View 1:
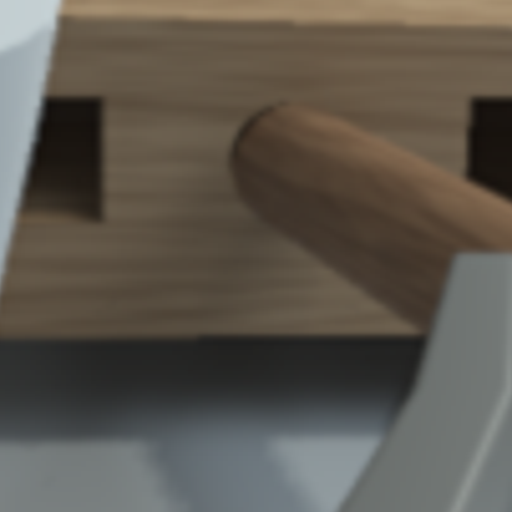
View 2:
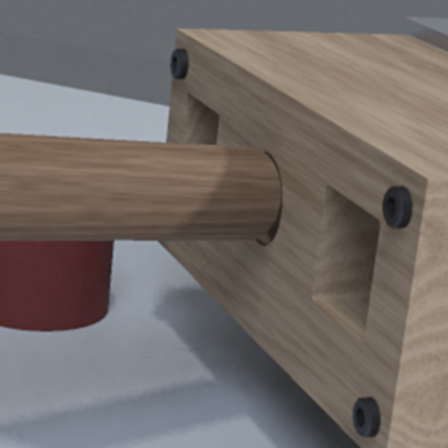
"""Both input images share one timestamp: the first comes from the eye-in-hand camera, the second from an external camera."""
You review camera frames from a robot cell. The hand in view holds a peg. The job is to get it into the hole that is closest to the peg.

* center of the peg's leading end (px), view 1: (292,164)
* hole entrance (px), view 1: (290,162)
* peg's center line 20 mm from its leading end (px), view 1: (355,202)
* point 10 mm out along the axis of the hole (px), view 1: (290,192)
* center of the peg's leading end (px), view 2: (247,194)
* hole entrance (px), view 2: (263,198)
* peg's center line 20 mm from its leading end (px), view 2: (152,191)
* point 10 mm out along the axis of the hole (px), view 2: (205,199)
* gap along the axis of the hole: 0.29 cm
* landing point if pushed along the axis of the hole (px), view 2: (264,194)
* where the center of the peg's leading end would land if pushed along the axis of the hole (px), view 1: (292,156)

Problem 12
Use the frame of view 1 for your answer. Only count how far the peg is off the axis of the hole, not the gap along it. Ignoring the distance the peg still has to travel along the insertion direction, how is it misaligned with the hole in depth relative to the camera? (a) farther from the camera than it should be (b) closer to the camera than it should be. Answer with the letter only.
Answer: b

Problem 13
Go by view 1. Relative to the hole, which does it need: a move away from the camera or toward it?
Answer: away

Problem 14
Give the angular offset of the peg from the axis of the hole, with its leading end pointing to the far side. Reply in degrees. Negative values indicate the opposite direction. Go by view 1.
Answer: +7

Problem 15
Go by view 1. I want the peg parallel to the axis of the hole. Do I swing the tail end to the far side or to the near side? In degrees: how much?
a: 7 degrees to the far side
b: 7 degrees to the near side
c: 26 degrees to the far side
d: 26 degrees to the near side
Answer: a

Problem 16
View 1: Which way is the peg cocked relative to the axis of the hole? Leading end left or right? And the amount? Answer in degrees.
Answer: 21 degrees left

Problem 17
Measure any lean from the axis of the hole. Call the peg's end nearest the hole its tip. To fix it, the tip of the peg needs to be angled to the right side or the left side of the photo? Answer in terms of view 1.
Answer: It needs to be angled to the right side.
